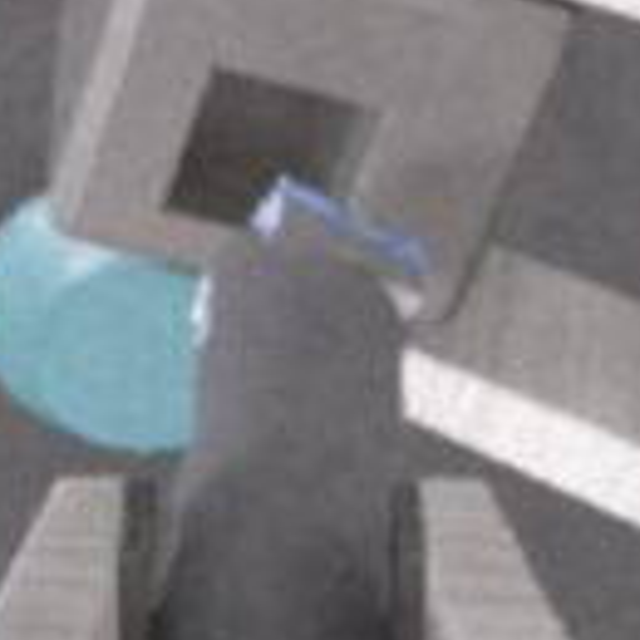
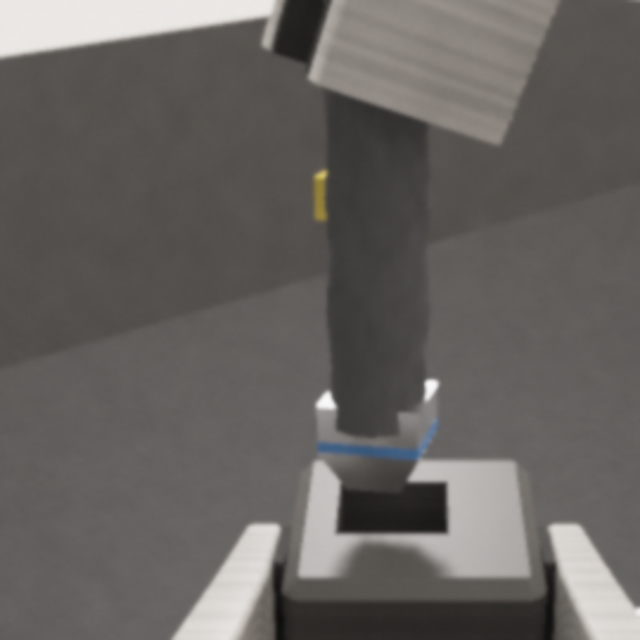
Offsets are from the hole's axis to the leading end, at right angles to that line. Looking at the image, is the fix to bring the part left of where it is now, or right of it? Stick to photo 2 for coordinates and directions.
The fix is to bring it right.
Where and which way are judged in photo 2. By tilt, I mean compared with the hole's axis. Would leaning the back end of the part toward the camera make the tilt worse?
No
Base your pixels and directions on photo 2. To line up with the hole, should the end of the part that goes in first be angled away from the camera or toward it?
away
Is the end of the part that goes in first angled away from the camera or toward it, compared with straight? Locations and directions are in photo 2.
toward
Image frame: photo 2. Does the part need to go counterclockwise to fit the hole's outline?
Yes
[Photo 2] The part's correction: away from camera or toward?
Away from the camera.
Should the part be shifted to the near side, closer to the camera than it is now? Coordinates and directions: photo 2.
No
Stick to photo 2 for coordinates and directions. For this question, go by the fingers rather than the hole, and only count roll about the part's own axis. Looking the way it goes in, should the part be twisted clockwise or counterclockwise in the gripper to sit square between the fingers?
It should be twisted counterclockwise in the gripper.
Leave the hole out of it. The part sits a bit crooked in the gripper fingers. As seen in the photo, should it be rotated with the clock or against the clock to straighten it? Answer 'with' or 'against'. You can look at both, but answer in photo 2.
against
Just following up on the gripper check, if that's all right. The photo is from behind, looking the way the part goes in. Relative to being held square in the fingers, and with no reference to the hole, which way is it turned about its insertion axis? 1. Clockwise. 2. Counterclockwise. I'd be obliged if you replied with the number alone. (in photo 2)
1
